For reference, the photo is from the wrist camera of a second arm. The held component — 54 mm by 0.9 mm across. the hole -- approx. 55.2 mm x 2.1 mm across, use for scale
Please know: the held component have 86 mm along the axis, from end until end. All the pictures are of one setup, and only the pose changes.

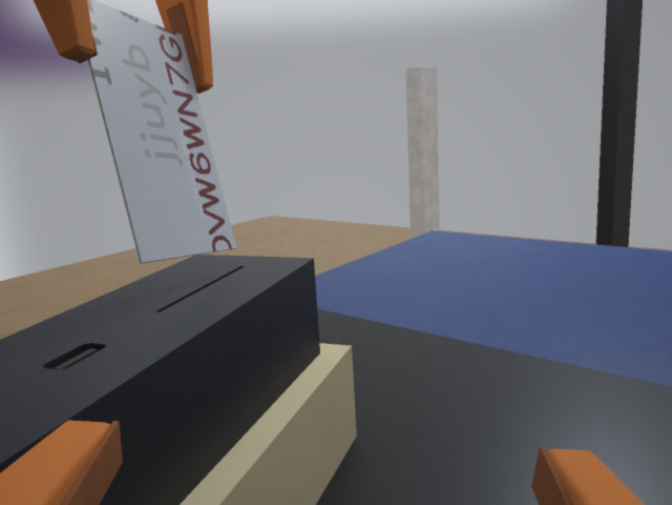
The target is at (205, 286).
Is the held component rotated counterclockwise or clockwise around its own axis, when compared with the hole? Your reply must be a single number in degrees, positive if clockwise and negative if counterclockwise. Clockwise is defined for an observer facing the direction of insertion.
+1

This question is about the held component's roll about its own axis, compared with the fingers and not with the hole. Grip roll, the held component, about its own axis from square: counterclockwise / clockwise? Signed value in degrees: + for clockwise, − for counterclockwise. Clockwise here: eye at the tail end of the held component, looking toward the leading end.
0

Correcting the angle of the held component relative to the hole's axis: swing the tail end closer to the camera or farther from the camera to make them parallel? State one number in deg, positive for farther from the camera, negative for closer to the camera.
-16

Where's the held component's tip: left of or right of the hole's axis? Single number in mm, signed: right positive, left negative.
-2.5

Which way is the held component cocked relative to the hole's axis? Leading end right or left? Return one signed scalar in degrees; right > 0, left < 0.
+8

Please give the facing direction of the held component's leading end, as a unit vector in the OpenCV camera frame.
[0.25, 0.97, -0.01]

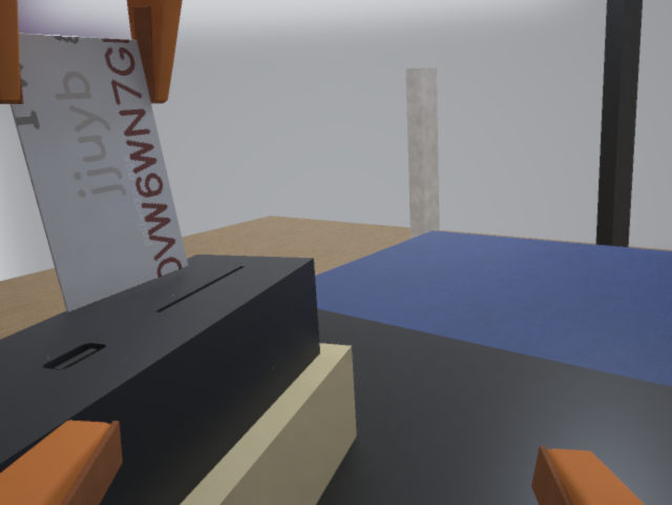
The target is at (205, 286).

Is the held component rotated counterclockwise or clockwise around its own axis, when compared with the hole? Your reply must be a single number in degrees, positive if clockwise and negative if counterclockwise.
+10

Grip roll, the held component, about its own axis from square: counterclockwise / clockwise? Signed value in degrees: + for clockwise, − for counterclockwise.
+4

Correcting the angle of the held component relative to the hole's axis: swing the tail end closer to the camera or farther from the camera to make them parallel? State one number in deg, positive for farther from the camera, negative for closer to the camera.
-4

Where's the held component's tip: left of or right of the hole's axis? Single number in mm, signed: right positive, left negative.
-24.1

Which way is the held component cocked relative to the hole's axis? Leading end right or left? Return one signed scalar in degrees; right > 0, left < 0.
+6

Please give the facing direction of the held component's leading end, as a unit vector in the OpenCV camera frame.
[0.17, 0.97, 0.19]

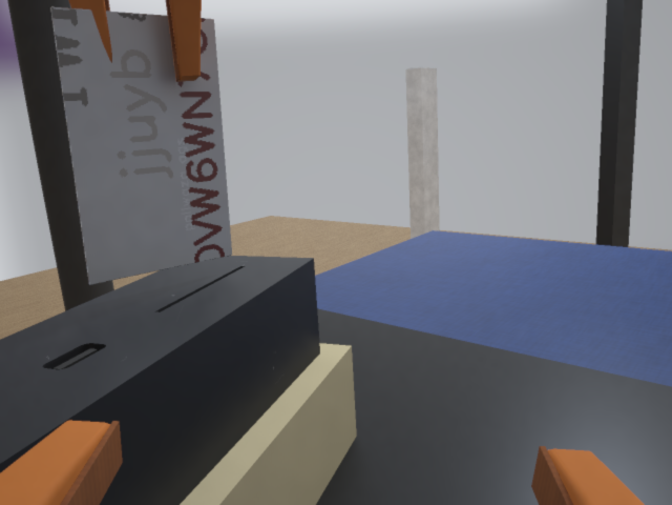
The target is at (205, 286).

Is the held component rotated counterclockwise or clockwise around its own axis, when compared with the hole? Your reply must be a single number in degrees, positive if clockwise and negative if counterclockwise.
+30

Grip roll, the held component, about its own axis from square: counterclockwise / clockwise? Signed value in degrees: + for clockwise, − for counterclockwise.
-24

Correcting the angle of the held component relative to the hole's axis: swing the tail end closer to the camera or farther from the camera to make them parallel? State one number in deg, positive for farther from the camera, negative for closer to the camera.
+1

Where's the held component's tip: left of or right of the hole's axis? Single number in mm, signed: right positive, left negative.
-12.6

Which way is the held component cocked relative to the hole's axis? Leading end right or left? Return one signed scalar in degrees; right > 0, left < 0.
-1

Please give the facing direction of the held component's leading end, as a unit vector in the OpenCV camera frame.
[0.03, 0.97, 0.24]

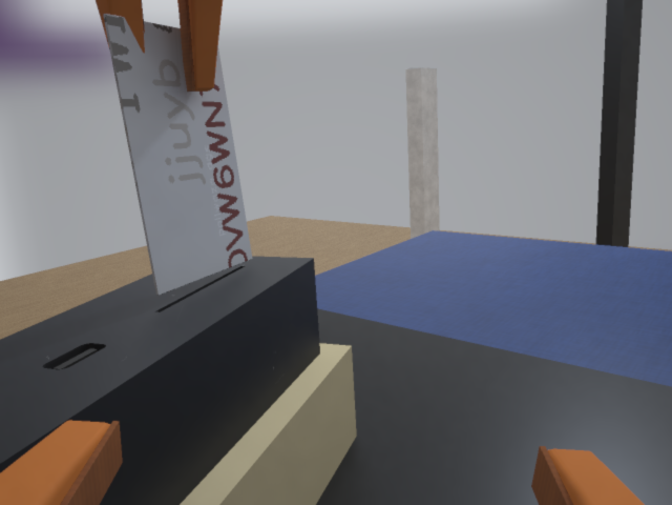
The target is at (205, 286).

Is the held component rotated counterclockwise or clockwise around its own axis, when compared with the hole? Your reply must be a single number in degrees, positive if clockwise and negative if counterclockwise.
+5

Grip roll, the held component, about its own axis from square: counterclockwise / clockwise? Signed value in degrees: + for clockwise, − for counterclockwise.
-31

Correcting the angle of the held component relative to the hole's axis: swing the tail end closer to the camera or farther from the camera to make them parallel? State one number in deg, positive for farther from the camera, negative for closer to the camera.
-5

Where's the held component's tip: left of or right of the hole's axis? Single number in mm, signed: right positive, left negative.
+2.0

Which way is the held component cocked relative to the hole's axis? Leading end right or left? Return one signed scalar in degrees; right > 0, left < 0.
+3

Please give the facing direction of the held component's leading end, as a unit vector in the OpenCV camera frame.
[0.13, 0.98, 0.16]

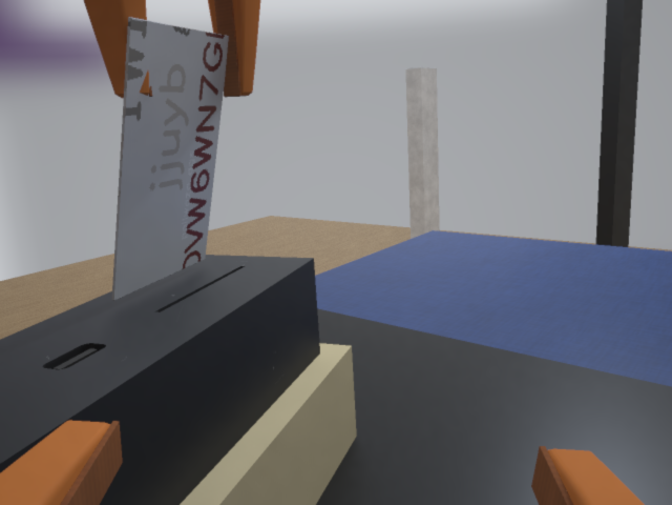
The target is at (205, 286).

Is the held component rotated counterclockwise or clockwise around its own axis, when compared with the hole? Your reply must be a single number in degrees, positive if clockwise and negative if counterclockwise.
0

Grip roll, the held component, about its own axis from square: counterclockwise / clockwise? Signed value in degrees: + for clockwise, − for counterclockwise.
-9

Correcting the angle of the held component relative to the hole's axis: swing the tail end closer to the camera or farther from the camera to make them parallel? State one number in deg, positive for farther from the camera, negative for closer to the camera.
+8

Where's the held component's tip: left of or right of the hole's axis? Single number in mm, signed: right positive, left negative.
-13.9

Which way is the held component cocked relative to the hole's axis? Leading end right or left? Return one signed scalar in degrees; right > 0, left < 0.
-11

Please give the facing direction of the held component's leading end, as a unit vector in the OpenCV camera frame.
[-0.17, 0.94, 0.31]

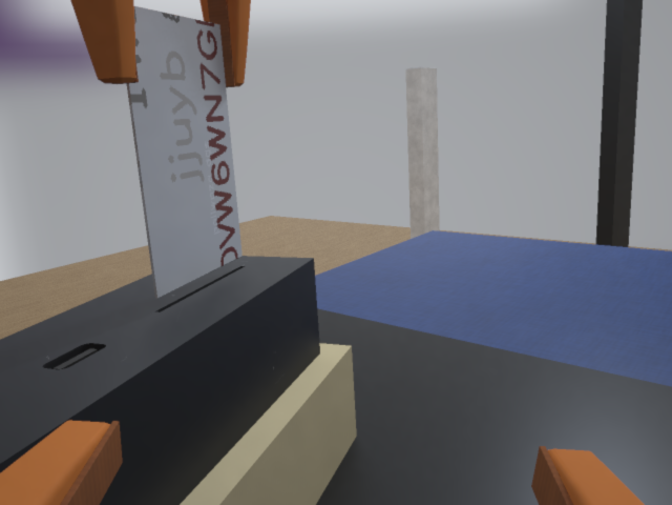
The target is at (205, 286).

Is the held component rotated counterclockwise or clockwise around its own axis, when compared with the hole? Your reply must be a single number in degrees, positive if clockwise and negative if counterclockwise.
0

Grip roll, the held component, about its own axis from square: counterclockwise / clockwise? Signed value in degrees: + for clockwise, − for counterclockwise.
0

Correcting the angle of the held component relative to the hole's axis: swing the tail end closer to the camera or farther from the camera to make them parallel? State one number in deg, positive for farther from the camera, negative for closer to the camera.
0

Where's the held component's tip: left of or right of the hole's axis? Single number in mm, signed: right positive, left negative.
0.0

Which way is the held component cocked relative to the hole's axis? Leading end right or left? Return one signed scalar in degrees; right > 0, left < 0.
0

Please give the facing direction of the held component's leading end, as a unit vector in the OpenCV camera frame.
[0.06, 0.97, 0.23]

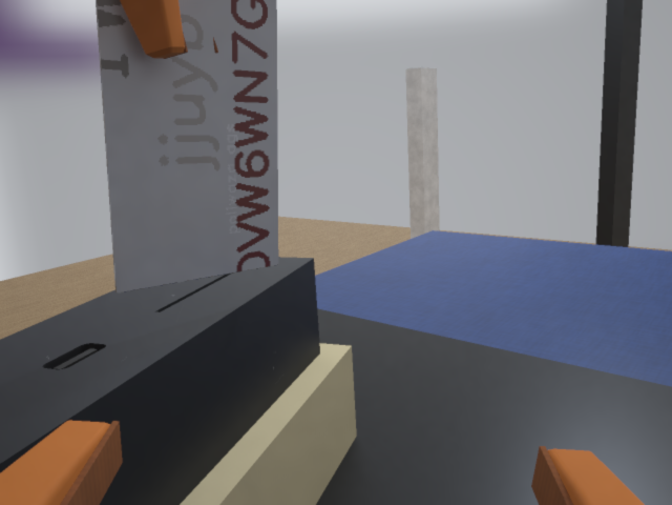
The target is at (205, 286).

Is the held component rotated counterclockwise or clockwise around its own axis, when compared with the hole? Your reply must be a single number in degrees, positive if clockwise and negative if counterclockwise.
+30

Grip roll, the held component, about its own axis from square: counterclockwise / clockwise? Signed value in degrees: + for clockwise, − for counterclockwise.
+30

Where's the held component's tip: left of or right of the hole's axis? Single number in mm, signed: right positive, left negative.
+0.2

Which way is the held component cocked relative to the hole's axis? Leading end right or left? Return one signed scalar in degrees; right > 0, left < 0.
-4

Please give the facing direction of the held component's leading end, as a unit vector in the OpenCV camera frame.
[-0.02, 0.98, 0.22]

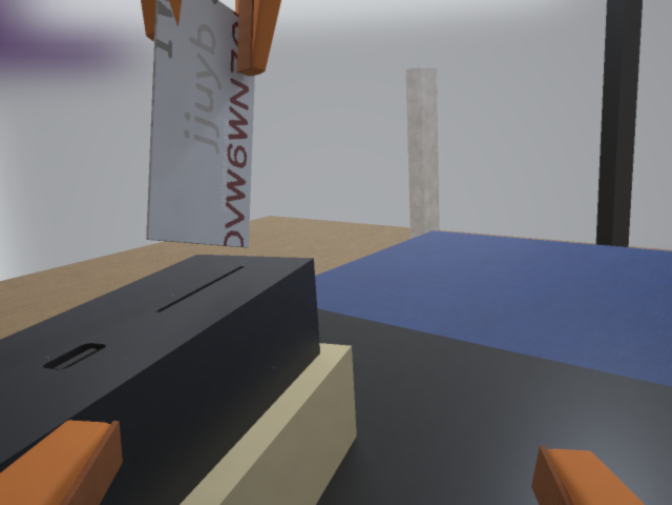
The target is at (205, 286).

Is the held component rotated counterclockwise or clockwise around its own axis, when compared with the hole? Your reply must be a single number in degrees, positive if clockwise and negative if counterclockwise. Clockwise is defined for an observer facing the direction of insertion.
+5

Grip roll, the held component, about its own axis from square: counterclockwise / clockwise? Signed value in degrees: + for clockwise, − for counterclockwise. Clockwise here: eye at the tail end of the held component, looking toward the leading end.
-14

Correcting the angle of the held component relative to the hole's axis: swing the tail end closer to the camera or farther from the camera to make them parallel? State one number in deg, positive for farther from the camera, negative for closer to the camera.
-13

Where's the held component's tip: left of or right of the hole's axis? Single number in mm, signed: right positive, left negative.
+1.0

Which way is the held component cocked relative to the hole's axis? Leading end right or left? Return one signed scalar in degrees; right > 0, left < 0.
-8

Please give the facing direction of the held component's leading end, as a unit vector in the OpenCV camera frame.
[-0.03, 1.00, -0.03]
